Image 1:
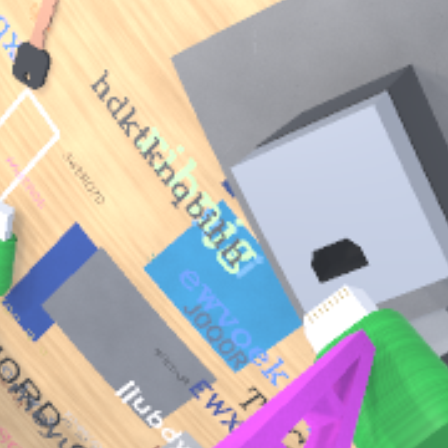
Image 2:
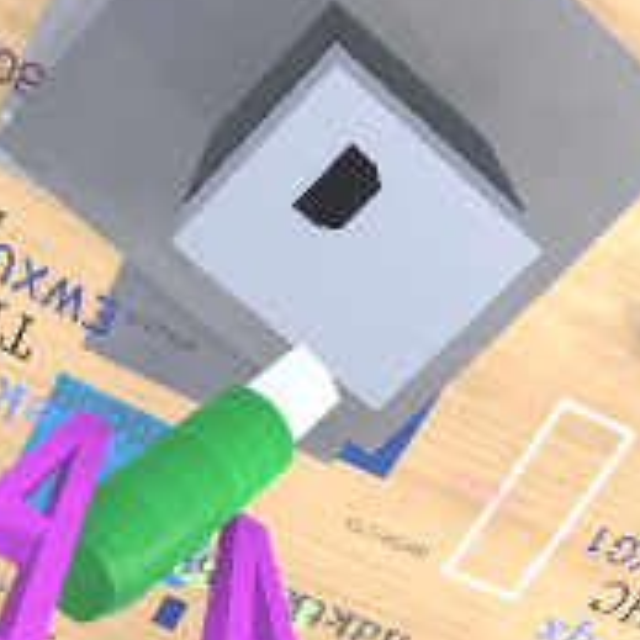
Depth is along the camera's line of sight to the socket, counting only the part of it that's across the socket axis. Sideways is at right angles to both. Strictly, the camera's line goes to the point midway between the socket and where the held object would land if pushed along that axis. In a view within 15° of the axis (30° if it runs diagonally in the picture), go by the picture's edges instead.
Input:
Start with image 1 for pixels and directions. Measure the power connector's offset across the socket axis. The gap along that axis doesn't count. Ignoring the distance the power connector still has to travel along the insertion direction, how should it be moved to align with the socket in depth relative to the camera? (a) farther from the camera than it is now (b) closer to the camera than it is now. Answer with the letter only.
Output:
a
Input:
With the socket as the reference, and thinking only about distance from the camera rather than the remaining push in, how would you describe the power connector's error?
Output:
Closer to the camera than the target
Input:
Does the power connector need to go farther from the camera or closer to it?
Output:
Farther from the camera, by 14 mm.
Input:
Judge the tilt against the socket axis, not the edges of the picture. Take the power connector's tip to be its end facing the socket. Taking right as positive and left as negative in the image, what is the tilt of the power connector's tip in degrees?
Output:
-32°
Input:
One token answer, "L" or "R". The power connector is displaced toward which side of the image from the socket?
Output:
R
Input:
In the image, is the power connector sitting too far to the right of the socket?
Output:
Yes
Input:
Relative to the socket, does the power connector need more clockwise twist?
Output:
Yes.
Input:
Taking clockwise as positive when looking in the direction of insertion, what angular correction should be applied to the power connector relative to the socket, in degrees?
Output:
5°
